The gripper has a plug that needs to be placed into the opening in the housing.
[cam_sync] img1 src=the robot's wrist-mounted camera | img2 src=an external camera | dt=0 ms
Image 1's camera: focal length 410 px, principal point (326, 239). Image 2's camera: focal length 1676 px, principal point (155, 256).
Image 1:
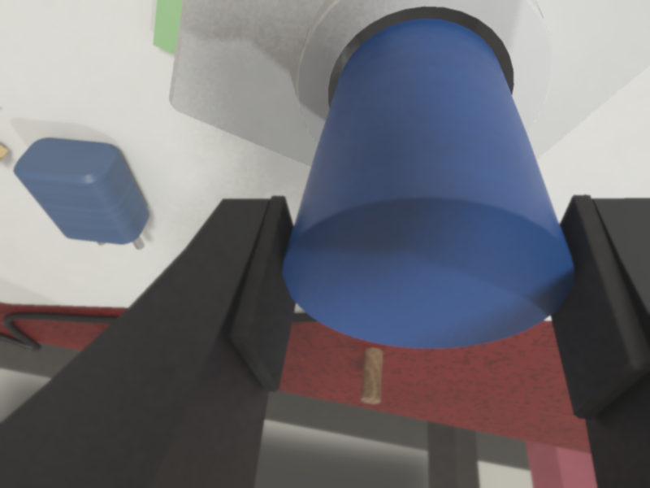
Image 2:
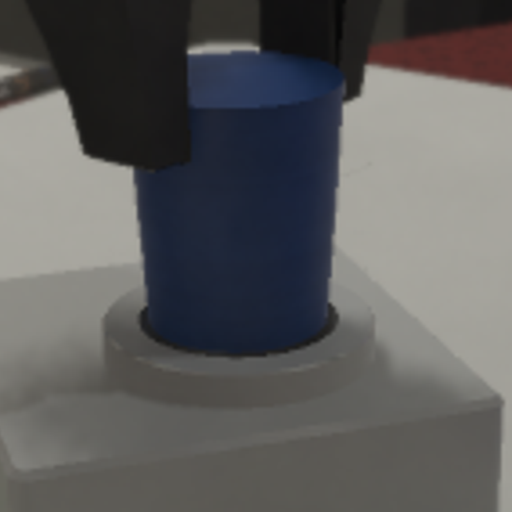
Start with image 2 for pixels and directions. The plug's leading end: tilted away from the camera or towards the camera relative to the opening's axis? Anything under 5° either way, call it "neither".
neither
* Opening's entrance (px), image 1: (416, 101)
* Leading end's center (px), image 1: (416, 101)
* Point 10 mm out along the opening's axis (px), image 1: (417, 137)
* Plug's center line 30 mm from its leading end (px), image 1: (417, 236)
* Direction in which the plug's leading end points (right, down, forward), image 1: [0.13, -0.79, 0.60]
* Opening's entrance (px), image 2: (238, 316)
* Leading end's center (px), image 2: (237, 315)
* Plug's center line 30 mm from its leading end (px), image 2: (235, 132)
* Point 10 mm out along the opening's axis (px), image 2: (237, 257)
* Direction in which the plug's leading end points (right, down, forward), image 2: [0.03, 0.93, 0.36]
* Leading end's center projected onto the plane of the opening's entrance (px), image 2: (237, 316)
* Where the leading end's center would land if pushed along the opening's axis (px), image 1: (416, 101)
